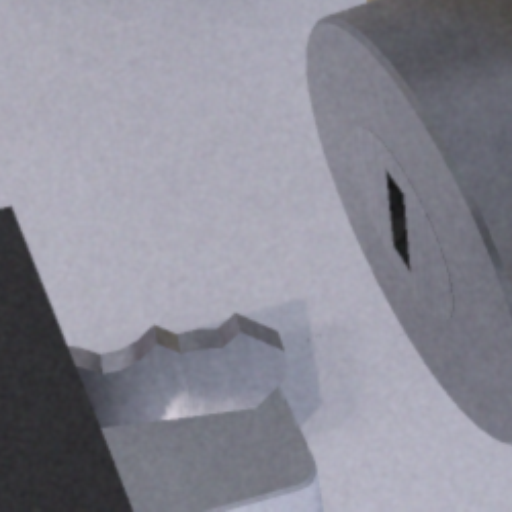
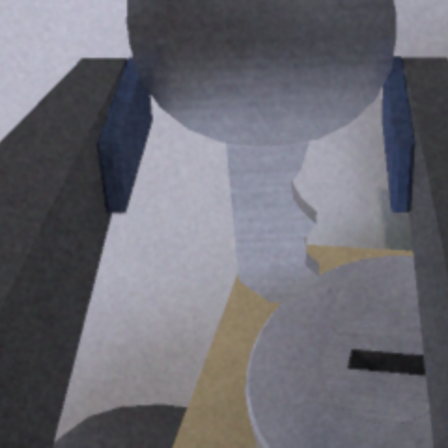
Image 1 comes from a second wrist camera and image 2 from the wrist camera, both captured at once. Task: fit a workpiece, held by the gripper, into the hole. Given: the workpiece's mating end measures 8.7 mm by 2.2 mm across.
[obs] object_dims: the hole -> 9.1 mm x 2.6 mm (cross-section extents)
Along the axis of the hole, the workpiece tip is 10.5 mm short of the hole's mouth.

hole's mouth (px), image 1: (399,221)
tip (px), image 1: (283,353)
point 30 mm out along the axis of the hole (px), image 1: (14,343)
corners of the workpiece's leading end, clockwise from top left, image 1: (278,331), (284,351), (289,375), (282,355)
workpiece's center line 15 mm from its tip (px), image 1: (97,379)
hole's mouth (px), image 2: (390,362)
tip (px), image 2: (283,295)
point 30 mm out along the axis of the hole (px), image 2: (363,146)
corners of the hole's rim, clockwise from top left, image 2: (351,348), (433,356), (430,377), (346,369)
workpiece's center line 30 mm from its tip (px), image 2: (264,33)
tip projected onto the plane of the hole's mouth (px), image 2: (296,362)
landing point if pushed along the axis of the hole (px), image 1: (412,313)

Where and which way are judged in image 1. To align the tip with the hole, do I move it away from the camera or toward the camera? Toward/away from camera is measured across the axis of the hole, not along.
toward

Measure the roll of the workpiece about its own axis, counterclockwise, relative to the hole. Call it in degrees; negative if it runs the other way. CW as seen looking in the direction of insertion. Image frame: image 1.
12

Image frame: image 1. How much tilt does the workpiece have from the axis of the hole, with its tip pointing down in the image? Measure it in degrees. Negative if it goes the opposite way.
9

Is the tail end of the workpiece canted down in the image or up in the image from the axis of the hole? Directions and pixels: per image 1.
up

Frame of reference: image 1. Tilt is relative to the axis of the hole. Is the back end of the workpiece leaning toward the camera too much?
No

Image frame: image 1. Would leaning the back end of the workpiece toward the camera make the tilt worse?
No
